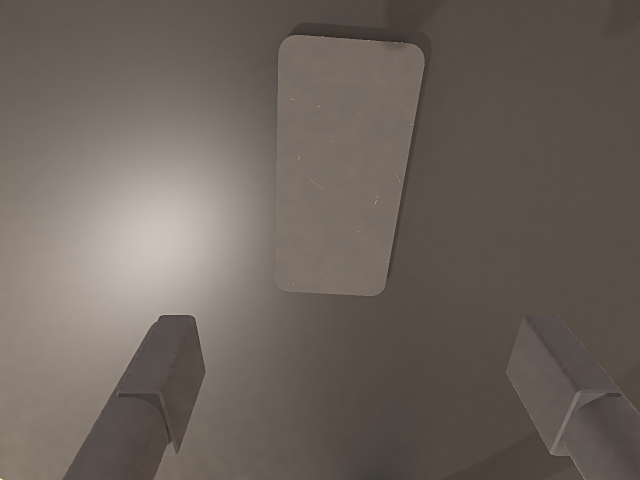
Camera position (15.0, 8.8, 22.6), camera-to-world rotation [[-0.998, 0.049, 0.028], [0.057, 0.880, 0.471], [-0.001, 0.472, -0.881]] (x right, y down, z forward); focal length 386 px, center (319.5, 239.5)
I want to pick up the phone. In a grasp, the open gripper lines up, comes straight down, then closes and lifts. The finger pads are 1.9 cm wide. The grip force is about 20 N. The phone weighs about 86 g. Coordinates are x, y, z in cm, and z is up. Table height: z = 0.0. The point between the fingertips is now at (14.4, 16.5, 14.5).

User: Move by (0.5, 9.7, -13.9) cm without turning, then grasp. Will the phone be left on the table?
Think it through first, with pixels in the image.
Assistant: Open fingertips: (274, 308) and (396, 308)
Their height above the table: 0.6 cm
Way in: clear.
Between the pads: nothing. They close 0.4 cm to the side of it.
Answer: Yes.

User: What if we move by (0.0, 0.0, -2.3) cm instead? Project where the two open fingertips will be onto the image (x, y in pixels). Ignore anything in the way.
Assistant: (220, 295) and (482, 295)

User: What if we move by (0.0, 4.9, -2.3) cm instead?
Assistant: (242, 396) and (464, 396)
